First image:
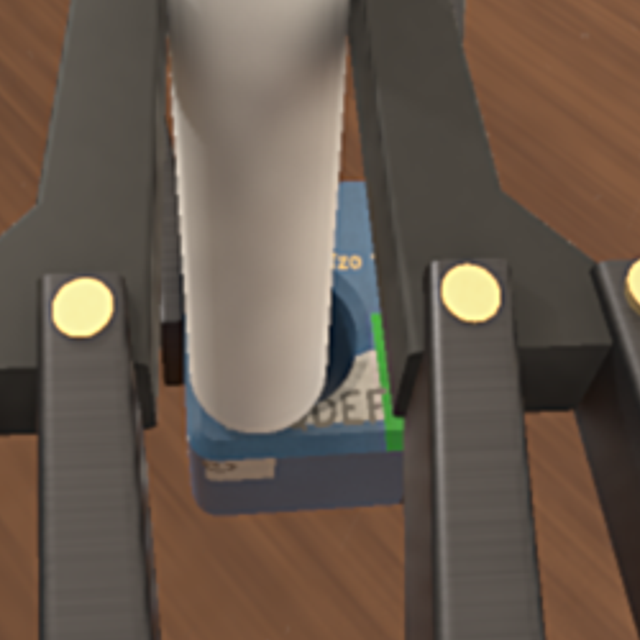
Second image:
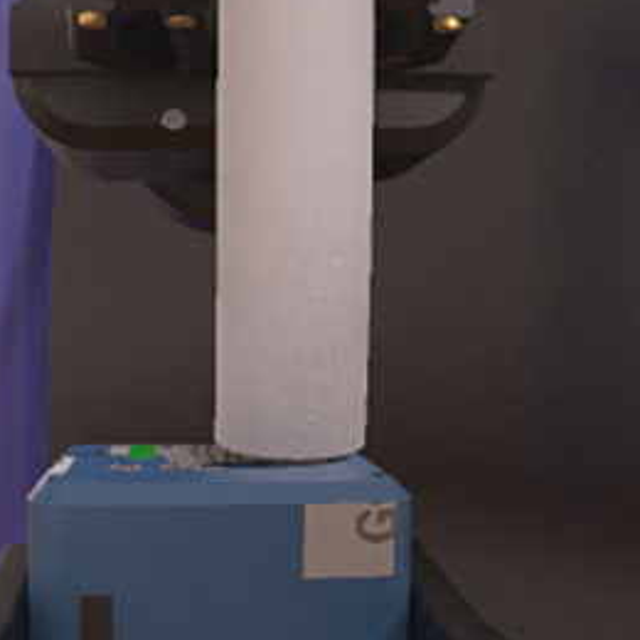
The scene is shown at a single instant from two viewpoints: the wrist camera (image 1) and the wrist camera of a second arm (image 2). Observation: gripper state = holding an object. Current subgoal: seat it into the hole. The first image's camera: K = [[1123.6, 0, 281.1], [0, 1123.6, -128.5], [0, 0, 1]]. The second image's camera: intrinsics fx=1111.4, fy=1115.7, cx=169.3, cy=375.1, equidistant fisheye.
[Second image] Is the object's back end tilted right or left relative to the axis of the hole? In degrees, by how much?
right, 1°

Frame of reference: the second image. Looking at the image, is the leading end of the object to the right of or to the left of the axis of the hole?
right

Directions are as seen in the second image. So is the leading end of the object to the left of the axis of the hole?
no

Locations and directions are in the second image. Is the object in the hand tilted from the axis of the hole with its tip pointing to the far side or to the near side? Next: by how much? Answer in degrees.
far side, 8°

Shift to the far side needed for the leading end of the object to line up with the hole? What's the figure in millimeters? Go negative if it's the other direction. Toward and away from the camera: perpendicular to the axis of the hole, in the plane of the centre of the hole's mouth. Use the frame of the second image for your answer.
-5.9

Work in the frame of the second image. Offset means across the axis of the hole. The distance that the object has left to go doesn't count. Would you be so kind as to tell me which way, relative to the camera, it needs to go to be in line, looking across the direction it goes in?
Toward the camera

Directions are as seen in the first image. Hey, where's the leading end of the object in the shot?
[257, 366]

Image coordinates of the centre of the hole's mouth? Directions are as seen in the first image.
[290, 333]

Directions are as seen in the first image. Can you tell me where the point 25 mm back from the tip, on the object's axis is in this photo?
[257, 267]

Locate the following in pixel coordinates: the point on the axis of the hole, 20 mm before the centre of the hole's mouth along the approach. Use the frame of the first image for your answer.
[295, 273]

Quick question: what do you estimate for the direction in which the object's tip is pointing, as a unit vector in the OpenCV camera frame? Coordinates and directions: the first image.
[-0.01, 0.81, 0.59]

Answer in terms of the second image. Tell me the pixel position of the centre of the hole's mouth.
[253, 456]

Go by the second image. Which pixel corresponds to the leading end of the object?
[289, 440]

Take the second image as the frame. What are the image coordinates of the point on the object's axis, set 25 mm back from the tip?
[293, 257]

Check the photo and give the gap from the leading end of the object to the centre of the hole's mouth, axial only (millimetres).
1.6 mm

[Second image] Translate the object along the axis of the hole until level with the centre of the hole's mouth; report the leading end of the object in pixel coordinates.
[289, 451]

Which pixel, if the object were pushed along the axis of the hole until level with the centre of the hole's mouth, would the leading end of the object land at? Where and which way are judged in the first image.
[257, 370]
